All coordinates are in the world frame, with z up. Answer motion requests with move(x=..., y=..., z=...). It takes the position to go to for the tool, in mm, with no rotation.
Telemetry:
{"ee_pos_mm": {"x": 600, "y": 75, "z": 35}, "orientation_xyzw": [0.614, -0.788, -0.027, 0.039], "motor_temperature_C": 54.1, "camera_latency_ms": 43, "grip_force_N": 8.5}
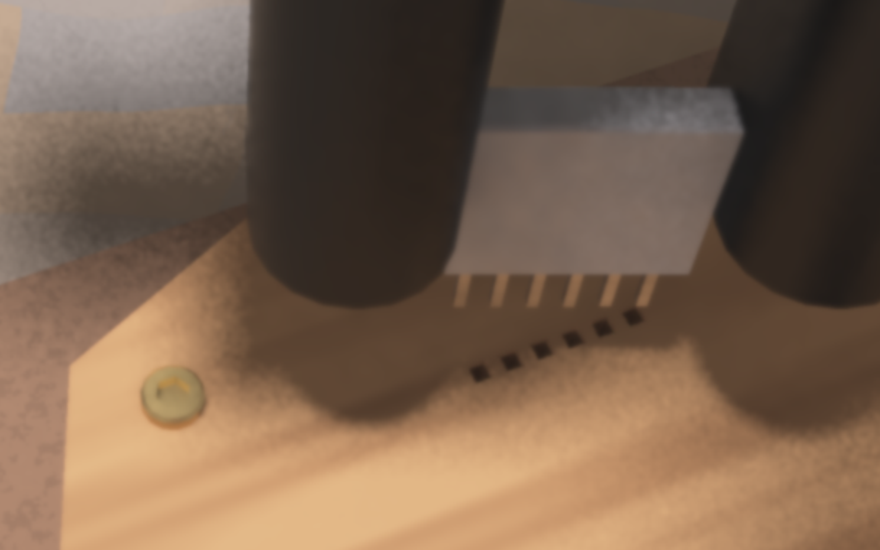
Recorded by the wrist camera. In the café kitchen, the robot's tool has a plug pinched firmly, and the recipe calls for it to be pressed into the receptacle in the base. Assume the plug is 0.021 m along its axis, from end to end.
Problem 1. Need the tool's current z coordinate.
35
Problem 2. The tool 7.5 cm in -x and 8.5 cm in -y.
move(x=525, y=-10, z=35)
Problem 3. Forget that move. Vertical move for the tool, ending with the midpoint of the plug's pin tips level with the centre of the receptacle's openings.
move(x=600, y=75, z=28)
